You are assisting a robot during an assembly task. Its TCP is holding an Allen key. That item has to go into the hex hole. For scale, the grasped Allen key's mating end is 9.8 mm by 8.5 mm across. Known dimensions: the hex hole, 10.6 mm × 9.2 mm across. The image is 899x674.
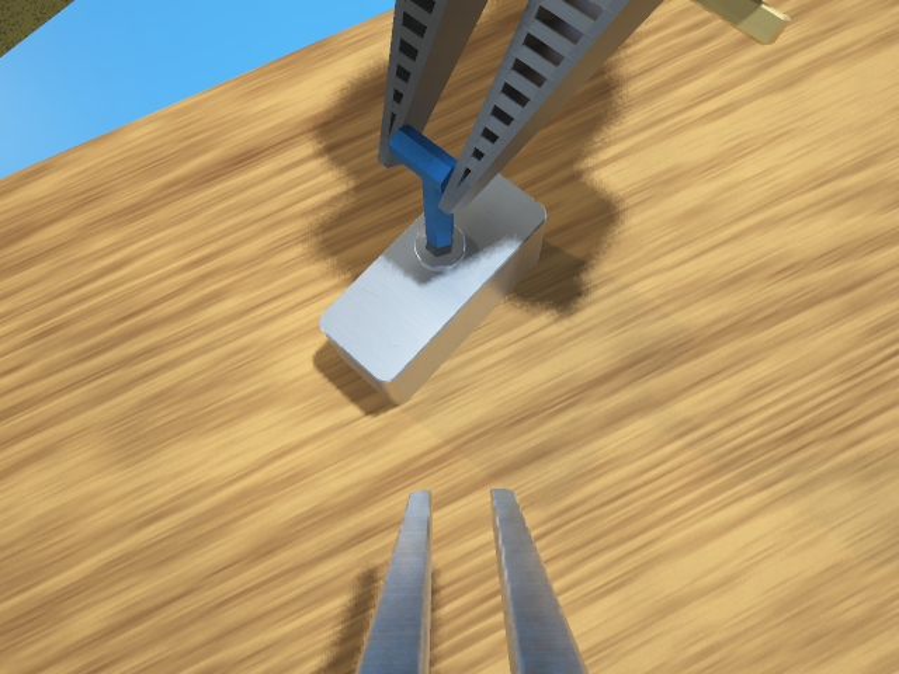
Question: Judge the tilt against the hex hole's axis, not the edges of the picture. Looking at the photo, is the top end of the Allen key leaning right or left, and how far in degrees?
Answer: Right, 3°
